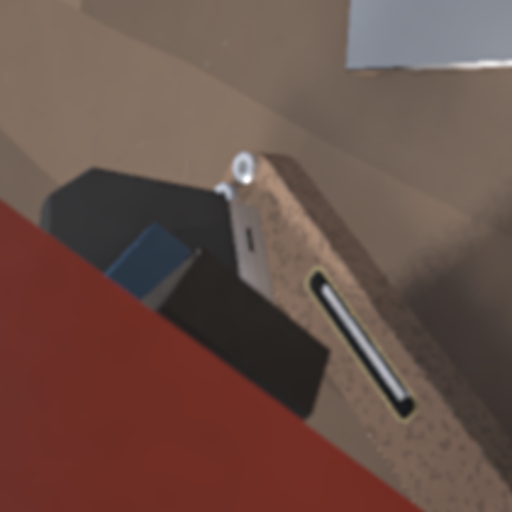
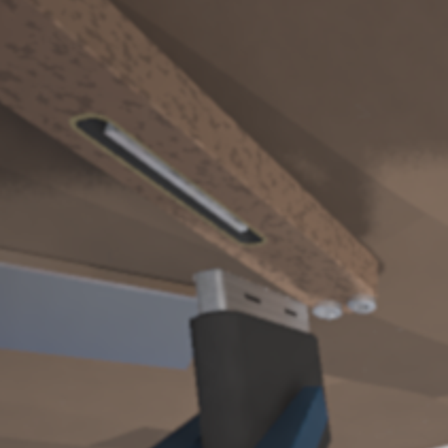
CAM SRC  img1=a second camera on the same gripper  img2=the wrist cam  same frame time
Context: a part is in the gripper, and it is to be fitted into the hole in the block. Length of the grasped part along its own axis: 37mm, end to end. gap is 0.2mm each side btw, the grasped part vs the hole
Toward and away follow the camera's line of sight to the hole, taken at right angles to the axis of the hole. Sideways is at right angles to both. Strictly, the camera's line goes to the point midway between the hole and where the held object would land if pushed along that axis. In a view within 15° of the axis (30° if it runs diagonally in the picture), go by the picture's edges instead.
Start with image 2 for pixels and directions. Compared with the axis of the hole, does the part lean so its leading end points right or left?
left

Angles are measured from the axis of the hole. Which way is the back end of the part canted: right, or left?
It's canted right.

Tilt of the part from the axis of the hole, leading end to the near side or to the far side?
near side

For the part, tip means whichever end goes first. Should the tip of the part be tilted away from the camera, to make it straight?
Yes

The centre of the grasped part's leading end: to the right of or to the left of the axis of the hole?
right

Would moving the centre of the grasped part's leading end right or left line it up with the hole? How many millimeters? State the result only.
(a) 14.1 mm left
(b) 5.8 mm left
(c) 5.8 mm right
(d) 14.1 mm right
a

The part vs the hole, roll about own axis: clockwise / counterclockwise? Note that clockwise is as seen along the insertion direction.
clockwise

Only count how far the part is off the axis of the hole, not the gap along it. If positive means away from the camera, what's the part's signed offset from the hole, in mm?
+12.1 mm

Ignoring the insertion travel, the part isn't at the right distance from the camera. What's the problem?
It's too far from the camera.
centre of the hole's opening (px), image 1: (359, 340)
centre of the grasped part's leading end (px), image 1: (265, 281)
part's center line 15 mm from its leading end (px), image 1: (188, 274)
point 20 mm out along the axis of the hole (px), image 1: (282, 362)
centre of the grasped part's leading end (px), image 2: (258, 291)
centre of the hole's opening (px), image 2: (184, 191)
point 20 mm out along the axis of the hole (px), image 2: (162, 292)
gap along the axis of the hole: 10.9 mm
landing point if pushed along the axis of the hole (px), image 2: (265, 244)
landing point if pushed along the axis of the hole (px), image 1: (306, 276)

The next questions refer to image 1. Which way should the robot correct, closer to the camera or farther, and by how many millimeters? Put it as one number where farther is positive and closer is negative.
-11.2 mm

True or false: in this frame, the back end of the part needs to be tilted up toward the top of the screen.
False

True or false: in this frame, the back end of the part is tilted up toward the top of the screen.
True
